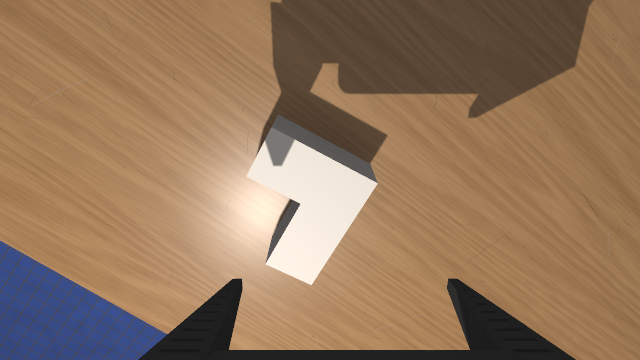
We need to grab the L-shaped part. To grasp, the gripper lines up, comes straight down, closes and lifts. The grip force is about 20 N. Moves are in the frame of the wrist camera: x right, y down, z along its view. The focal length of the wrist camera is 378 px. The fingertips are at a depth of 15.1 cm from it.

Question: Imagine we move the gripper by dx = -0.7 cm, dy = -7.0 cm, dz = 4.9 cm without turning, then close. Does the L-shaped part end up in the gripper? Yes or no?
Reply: No

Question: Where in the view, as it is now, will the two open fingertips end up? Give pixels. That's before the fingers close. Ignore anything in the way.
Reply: (247, 125) and (402, 125)
